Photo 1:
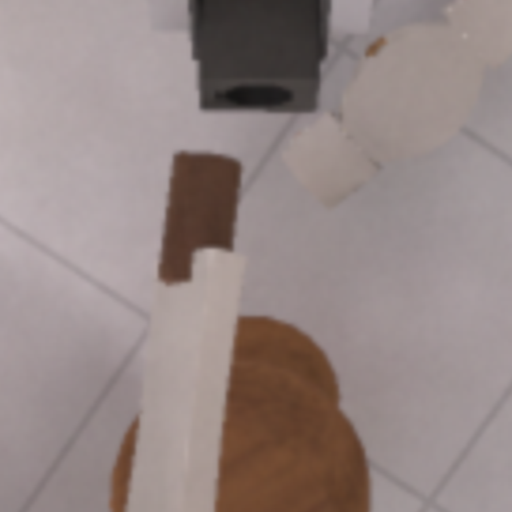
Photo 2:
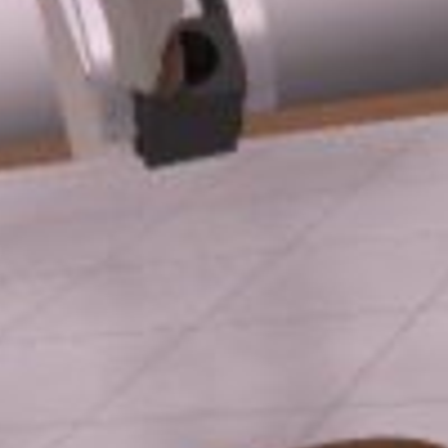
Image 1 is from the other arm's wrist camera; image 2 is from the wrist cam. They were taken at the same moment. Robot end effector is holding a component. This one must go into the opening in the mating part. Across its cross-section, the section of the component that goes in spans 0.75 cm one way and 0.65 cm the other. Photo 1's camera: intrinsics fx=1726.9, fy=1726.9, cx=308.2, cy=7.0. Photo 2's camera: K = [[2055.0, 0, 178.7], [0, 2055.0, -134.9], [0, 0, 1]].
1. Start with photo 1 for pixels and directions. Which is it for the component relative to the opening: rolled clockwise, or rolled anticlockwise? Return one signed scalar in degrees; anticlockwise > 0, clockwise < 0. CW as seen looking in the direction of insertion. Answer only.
-34.3

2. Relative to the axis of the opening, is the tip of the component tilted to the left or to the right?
Right

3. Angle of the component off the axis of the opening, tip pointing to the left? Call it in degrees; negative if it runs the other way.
-5.5

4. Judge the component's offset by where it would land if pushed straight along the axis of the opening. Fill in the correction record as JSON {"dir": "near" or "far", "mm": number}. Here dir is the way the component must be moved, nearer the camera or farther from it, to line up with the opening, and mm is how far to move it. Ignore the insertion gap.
{"dir": "near", "mm": 3.3}

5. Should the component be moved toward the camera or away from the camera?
toward the camera

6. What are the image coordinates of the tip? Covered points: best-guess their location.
[212, 161]

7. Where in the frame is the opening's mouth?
[258, 95]

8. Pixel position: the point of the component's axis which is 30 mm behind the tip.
[176, 453]

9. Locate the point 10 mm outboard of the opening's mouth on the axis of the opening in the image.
[257, 188]

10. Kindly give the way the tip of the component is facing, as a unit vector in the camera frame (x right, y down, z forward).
[0.10, -0.93, 0.36]

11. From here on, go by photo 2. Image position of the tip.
[157, 72]

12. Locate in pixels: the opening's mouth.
[189, 58]

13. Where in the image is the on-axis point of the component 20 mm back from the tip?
[144, 12]

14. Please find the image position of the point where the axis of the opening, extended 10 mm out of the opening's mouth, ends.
[191, 26]

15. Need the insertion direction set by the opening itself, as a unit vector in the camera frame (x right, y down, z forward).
[-0.03, 0.45, 0.89]

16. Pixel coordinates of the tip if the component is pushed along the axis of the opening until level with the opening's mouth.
[156, 90]

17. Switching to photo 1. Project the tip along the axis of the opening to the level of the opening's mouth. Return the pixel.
[213, 105]

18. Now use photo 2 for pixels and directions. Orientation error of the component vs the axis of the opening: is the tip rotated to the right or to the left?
Right

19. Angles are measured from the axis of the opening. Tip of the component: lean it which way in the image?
Left
